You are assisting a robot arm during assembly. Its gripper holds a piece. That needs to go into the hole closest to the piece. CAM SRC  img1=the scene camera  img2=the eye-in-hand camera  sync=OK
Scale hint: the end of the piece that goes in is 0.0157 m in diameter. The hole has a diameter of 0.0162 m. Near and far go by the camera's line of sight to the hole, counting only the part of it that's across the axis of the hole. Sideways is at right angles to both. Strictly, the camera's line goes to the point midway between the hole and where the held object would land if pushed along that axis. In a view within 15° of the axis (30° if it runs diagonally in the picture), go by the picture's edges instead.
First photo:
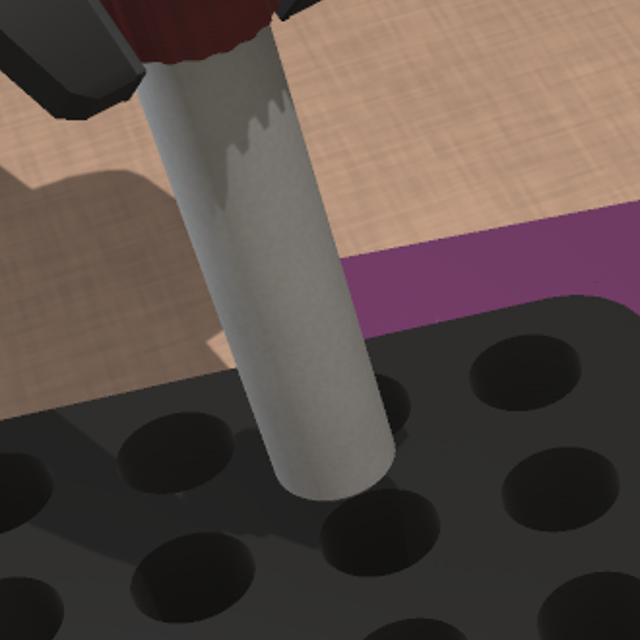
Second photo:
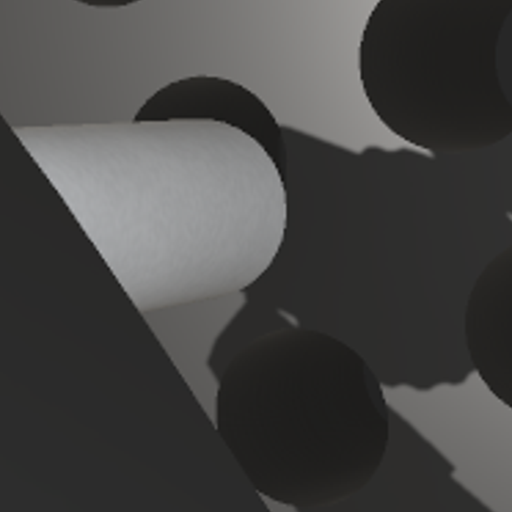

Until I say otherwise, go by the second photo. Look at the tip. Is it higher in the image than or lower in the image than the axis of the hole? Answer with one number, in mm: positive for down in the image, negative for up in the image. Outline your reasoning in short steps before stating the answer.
Tip at (204, 208), hole at (202, 164)
Gap along the axis ≈ 9.4 mm
Pushed straight in, it lands at (249, 202)
Its miss has a component of 43.3 px down in the image
Scale that way ≈ 10.94 px/mm
Offset = 43.3 / 10.94 = 4.0 mm
Answer: +4.0

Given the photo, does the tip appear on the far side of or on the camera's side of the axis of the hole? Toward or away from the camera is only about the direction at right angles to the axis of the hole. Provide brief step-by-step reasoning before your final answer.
The second photo: tip at (204, 208), hole at (202, 164)
The first photo: tip at (336, 462), hole at (379, 532)
Let g be the gap along the axis, d the offset away from the second photo's camera, and s the offset downward in the second photo
s ≈ 4.0 mm
In the second photo it looks 0.2 mm out along the axis: 0.42 g + 0.91 d - 0.02 s = 0.2
In the first photo it looks 10.3 mm out along the axis: 0.71 g - 0.22 d + 0.66 s = 10.3
Solving: g = 9.5 mm, d = -4.1 mm
Answer: Camera's side

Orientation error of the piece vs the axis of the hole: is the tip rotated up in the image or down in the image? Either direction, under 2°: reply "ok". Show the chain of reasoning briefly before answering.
Tip at (204, 208)
20 mm back along its center line: (98, 221)
If it were straight, that would be at (97, 223)
The difference has a component of 1.4 px up in the image
At about 12.46 px/mm, that's 1.4 / 12.46 = 0.1 mm
Its back end leans asin(0.1 / 20) = 0° that way
Answer: ok
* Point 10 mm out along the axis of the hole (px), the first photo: (363, 479)
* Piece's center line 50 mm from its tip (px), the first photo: (234, 151)
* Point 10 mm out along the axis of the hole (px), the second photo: (153, 169)
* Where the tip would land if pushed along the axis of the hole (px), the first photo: (352, 512)

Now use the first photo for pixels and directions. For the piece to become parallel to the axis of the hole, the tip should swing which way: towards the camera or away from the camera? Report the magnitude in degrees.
0°

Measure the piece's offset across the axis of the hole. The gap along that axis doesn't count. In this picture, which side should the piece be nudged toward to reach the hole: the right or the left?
It should be nudged toward the right.

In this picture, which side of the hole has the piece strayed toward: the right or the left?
It has strayed toward the left.
